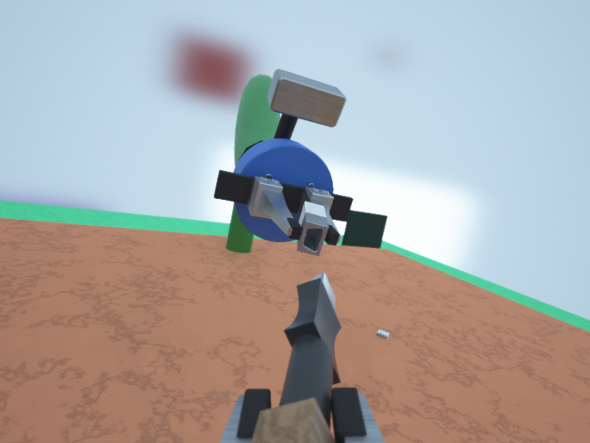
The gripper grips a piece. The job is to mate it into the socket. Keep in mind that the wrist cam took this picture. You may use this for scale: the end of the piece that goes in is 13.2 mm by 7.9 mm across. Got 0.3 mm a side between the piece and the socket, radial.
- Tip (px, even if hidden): (321, 287)
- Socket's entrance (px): (312, 239)
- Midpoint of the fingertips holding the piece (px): (301, 399)
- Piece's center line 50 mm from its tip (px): (311, 367)
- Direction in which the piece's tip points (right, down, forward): [0.12, -0.27, 0.95]
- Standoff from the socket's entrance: 52.1 mm
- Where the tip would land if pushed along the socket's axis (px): (316, 241)

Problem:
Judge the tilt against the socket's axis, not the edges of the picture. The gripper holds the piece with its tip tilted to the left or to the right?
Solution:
The tip is tilted to the right.

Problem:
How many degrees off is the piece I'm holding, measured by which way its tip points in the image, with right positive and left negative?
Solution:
7°

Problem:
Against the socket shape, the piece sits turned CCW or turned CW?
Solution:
CCW

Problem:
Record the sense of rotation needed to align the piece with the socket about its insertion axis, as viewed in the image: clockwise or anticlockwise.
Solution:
clockwise

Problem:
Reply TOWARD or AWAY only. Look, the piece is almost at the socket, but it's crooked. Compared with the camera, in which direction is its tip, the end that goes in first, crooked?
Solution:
AWAY

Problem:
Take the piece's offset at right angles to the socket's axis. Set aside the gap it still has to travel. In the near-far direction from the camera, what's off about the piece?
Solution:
It's too far from the camera.

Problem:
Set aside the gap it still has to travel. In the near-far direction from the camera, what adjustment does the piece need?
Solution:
Move it nearer the camera.
